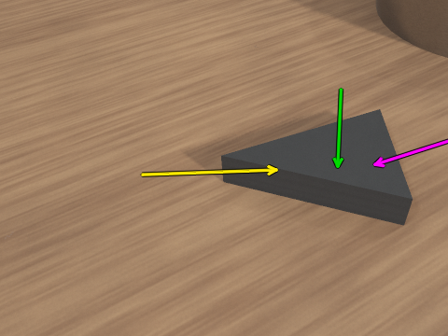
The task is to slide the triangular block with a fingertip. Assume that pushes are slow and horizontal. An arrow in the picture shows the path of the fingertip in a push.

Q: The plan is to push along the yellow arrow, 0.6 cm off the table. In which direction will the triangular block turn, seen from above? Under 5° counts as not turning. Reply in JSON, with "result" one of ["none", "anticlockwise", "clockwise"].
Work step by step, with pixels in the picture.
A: The push goes from [142, 174] to [276, 169].
In the picture, it goes mostly right.
The center of mass is at [335, 165].
The push's line passes through the center of mass.
Pushing right, through the center of mass, slides it with almost no turn.
Answer: {"result": "none"}
